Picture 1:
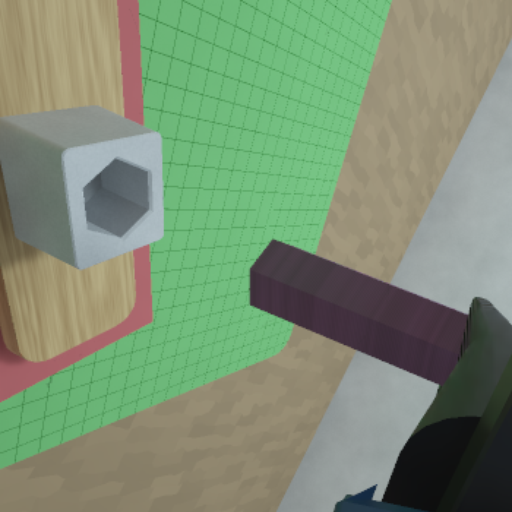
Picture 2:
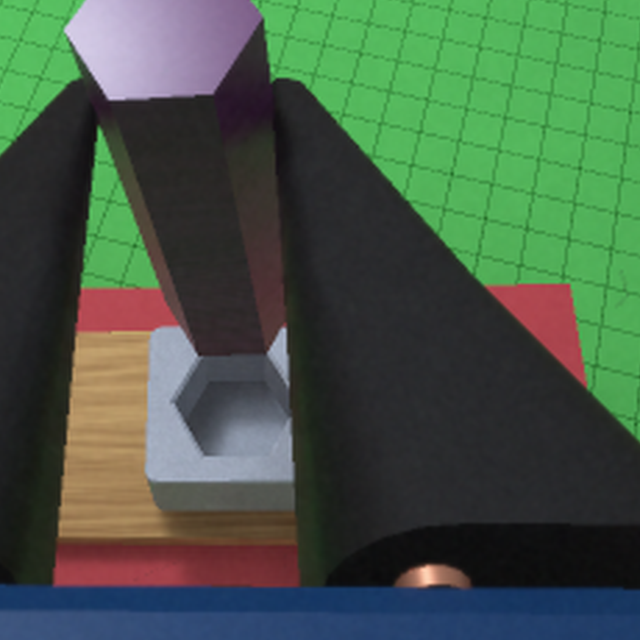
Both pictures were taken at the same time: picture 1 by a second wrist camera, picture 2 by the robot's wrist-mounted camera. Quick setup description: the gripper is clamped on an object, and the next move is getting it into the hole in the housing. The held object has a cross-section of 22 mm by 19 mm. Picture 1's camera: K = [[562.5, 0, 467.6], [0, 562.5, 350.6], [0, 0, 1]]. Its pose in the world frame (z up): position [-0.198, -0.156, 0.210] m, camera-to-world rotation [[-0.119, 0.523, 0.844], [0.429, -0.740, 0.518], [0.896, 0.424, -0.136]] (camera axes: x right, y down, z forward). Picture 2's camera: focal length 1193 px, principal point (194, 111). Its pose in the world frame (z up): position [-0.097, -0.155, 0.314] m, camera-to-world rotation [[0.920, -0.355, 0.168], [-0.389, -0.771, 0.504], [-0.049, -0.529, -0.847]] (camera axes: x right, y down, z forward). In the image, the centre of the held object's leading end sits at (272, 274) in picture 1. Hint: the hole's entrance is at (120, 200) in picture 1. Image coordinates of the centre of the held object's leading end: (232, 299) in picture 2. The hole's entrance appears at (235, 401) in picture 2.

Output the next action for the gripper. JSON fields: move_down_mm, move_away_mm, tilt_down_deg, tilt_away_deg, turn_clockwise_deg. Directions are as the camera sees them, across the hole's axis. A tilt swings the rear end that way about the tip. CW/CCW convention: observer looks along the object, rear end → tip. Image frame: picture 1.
{"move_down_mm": -0.4, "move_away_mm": -0.2, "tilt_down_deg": 3, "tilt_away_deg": 3, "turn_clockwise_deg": 0}
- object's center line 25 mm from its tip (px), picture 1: (350, 306)
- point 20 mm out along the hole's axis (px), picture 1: (177, 227)
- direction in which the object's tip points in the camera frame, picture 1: [-0.91, -0.37, 0.18]
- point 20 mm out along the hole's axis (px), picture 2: (233, 367)
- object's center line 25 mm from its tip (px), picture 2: (215, 233)
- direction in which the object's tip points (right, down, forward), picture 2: [0.12, 0.52, 0.85]
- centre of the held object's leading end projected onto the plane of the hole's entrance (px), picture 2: (238, 402)
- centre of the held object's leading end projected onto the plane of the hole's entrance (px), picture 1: (120, 202)
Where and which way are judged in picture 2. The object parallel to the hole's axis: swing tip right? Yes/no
no
